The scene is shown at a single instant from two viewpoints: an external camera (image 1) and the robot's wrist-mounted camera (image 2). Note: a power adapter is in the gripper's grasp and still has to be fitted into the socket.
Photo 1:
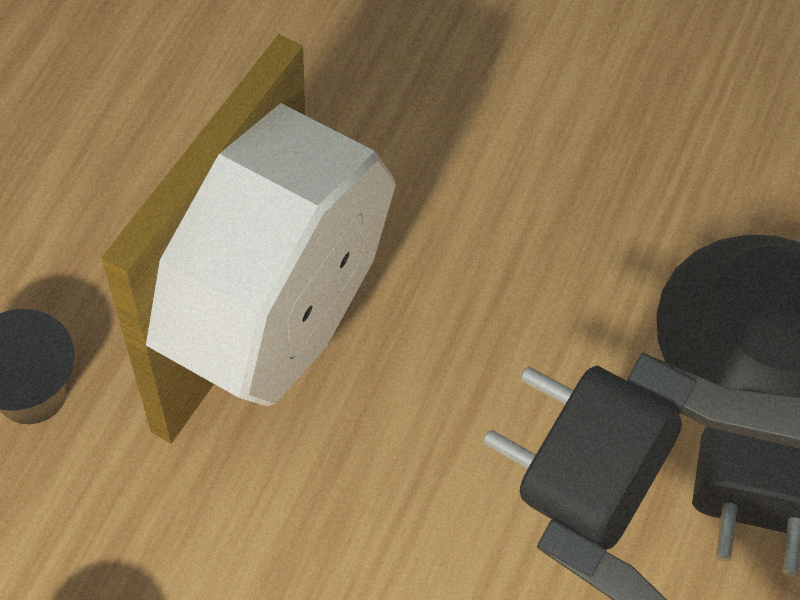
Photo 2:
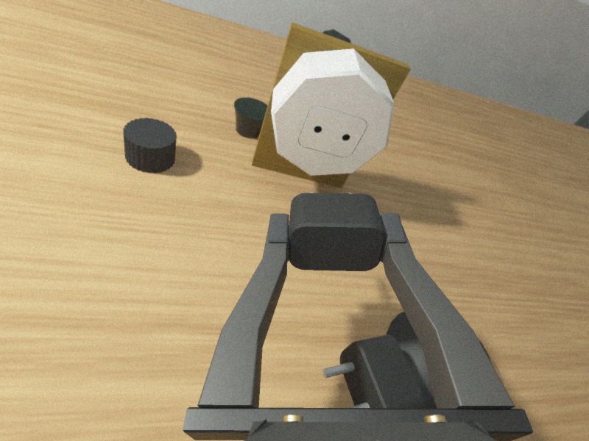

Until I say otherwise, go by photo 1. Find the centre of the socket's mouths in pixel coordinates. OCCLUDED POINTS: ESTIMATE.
[326, 286]

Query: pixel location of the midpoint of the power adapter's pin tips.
[505, 404]

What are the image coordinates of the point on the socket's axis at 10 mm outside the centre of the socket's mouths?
[358, 303]

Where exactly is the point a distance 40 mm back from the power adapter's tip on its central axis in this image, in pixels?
[641, 479]

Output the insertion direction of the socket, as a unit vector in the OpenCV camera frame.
[-0.86, -0.46, 0.21]

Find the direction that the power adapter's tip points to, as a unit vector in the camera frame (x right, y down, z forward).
[-0.81, -0.44, 0.39]

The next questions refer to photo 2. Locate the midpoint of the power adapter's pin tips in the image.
[330, 195]

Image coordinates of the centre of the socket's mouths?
[332, 133]

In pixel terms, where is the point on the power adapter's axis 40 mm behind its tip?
[335, 249]

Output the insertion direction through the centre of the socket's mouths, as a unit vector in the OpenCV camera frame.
[0.00, -0.75, 0.67]

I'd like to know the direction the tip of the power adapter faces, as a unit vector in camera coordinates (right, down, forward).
[0.03, -0.61, 0.79]

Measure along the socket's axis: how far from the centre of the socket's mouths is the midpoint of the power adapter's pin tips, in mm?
57.4 mm

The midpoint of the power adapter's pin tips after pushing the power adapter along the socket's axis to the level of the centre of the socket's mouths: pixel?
[324, 131]

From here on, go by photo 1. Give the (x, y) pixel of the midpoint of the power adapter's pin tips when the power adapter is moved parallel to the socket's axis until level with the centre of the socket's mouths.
[315, 302]

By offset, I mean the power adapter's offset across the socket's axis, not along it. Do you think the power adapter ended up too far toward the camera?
Yes

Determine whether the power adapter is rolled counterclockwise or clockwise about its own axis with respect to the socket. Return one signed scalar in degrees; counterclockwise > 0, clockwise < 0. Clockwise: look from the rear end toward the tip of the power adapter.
+18

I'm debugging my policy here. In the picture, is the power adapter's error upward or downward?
Downward

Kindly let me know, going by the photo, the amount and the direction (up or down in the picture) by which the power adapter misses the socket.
Down, 4.9 mm

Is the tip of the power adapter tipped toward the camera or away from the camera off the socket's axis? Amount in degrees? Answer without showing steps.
Away, 11°

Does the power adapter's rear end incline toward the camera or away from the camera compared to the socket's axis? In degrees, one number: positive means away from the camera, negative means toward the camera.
-11
